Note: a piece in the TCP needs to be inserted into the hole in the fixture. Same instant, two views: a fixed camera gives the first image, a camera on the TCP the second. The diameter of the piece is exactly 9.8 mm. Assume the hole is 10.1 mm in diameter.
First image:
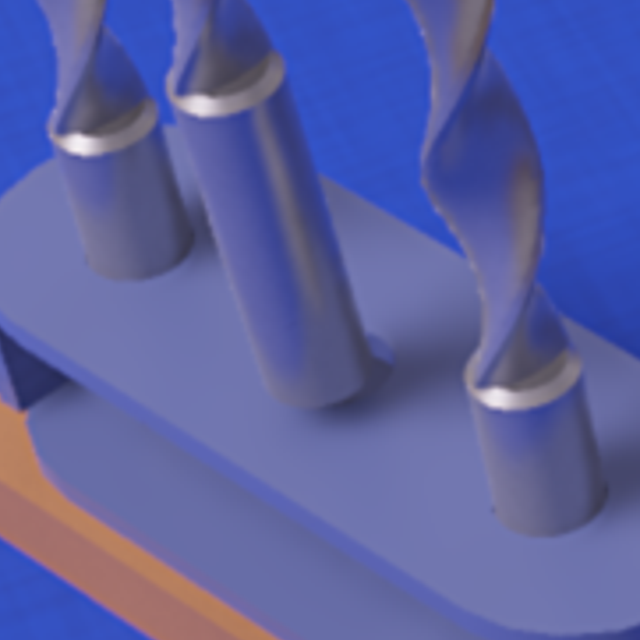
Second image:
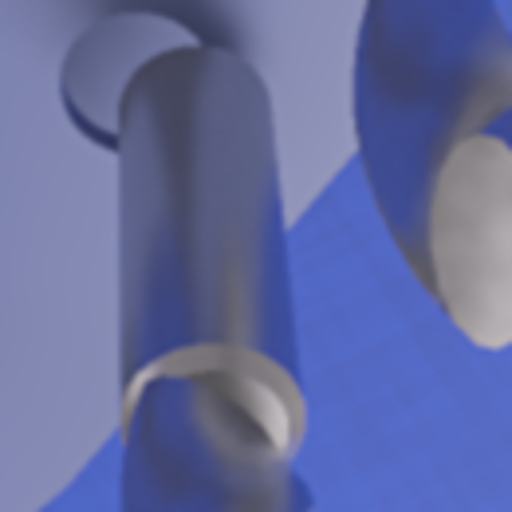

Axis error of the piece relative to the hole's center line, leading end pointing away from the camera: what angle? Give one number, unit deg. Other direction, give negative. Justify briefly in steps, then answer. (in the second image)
Leading end at [195, 108]
30 mm back along its center line: [209, 369]
If it were straight, that would be at [187, 356]
The difference has a component of 12.7 px further from the camera
At about 15.75 px/mm, that's 12.7 / 15.75 = 0.8 mm
Its rear end leans asin(0.8 / 30) = 2° that way, so its leading end points nearer to the camera
Answer: -2

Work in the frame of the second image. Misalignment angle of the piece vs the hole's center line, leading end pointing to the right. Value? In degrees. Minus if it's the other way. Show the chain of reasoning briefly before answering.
Leading end at [195, 108]
30 mm back along its center line: [209, 369]
If it were straight, that would be at [187, 356]
The difference has a component of 23.0 px to the right
At about 18.51 px/mm, that's 23.0 / 18.51 = 1.2 mm
Its rear end leans asin(1.2 / 30) = 2° that way, so its leading end points to the left
Answer: -2

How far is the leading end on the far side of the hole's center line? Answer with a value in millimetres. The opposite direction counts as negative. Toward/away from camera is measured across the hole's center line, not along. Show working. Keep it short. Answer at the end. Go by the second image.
The second image: leading end at [195, 108], hole at [137, 85]
The first image: leading end at [320, 376], hole at [338, 367]
Let g be the gap along the axis, d the offset away from the second image's camera, and s the offset to the right in the second image
s ≈ 3.8 mm
In the second image it looks 1.1 mm out along the axis: 0.43 g + 0.9 d - 0.02 s = 1.1
In the first image it looks -0.4 mm out along the axis: 0.76 g + 0.26 d - 0.59 s = -0.4
Solving: g = 2.4 mm, d = 0.2 mm
Answer: 0.2
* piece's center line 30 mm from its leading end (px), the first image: [239, 121]
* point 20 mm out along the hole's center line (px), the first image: [295, 196]
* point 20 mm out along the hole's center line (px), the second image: [126, 237]
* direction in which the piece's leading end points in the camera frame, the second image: [-0.04, -0.60, 0.80]
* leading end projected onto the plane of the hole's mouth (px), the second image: [195, 92]
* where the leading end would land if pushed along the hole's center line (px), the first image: [325, 396]

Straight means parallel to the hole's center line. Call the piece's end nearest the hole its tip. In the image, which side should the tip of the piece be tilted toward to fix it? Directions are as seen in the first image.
Left

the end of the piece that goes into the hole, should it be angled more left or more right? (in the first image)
left
